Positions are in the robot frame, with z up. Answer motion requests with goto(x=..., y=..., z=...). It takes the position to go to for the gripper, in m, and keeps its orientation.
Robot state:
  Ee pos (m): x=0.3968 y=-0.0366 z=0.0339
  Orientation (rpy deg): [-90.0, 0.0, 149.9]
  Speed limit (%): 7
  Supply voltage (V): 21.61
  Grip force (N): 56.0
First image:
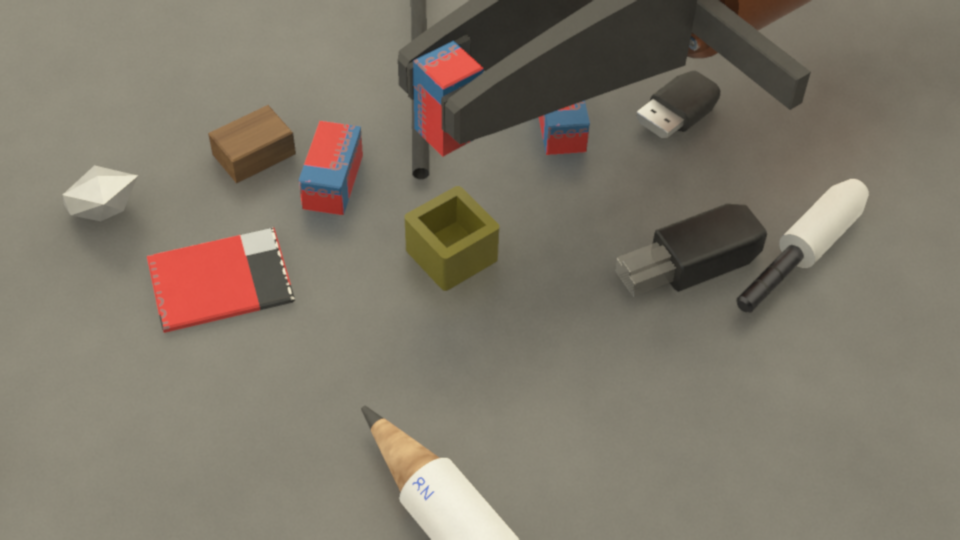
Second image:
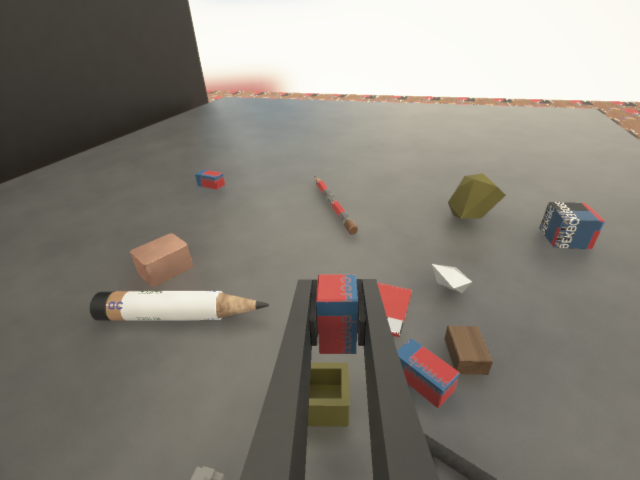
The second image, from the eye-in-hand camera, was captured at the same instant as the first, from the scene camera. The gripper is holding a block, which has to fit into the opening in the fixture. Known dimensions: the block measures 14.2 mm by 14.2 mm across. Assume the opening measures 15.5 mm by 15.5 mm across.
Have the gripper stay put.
goto(x=0.3968, y=-0.0366, z=0.0339)

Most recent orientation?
[-90.0, 0.0, 149.9]

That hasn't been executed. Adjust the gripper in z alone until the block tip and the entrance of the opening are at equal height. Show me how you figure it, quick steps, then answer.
Now at x=0.3968 y=-0.0366 z=0.0339
Move by x=0.0000 y=0.0000 z=-0.0324
x: 0.3968 + 0.0000 = 0.3968
y: -0.0366 + 0.0000 = -0.0366
z: 0.0339 - 0.0324 = 0.0015
So: goto(x=0.3968, y=-0.0366, z=0.0015)
